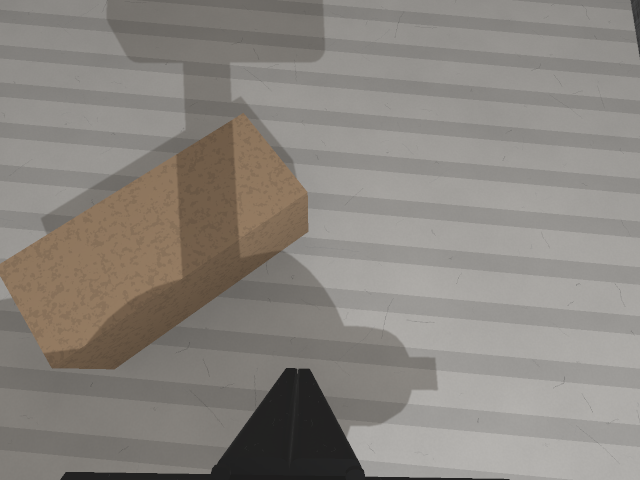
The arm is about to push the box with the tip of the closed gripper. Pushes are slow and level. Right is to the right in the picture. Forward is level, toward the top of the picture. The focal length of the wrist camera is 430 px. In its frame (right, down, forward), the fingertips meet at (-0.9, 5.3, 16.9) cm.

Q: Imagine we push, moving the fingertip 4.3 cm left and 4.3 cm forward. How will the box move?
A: It slides along with almost no turn.
